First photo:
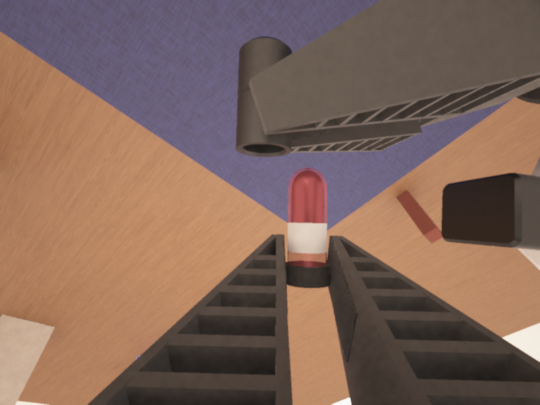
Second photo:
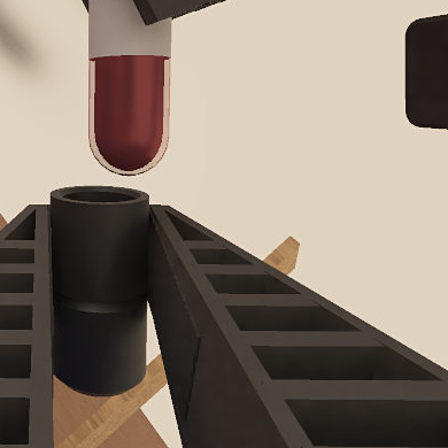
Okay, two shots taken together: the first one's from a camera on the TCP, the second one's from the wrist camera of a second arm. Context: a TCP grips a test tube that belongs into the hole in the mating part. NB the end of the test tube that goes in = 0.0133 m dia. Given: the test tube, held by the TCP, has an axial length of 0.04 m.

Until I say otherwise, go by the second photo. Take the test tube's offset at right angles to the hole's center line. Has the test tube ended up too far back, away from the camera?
No
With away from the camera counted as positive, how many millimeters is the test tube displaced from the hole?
-15.0 mm
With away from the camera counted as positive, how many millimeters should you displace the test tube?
15.0 mm
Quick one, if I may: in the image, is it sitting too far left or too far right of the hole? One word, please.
right
